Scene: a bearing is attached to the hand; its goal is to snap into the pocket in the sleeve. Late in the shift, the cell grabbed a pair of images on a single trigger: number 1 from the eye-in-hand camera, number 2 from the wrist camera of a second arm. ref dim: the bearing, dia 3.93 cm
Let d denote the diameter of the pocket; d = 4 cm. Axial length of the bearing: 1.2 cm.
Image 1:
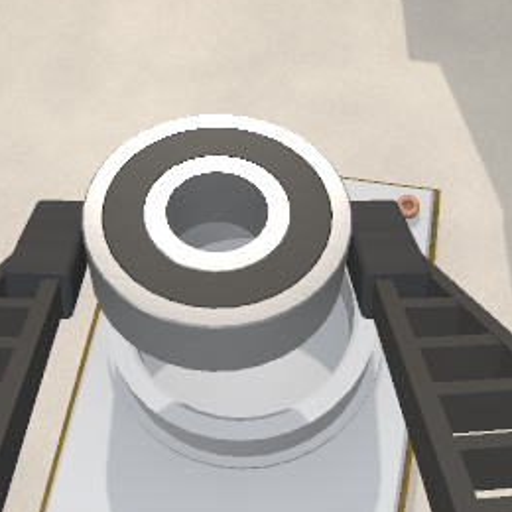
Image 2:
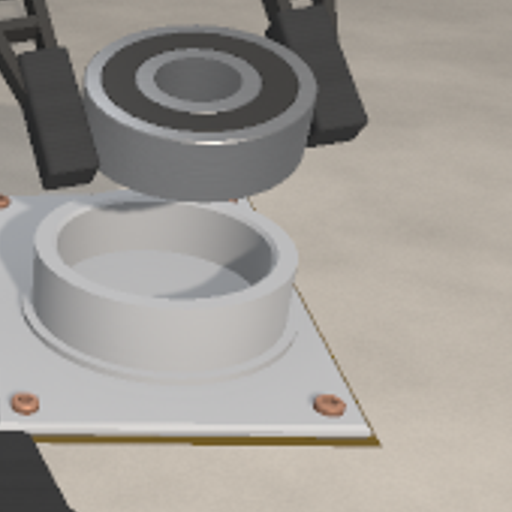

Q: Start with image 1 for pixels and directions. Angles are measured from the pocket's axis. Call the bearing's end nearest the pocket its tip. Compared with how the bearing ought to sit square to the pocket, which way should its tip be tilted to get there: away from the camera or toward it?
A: Away from the camera

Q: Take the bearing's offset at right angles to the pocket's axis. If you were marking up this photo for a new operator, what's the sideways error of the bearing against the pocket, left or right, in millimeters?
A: Left, 3.0 mm

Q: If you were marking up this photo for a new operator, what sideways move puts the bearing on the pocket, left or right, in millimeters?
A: Right, 3.0 mm
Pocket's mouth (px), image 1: (241, 307)
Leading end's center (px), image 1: (217, 260)
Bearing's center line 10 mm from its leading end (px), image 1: (217, 220)
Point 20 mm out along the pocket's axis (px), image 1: (236, 260)
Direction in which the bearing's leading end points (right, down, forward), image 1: [0.00, 0.71, 0.70]
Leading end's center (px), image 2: (189, 137)
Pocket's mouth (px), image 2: (162, 243)
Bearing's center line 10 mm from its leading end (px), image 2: (196, 91)
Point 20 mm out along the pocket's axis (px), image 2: (173, 148)
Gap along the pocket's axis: 21.6 mm
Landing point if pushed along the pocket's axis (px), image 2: (176, 240)
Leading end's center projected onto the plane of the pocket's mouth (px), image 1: (224, 310)
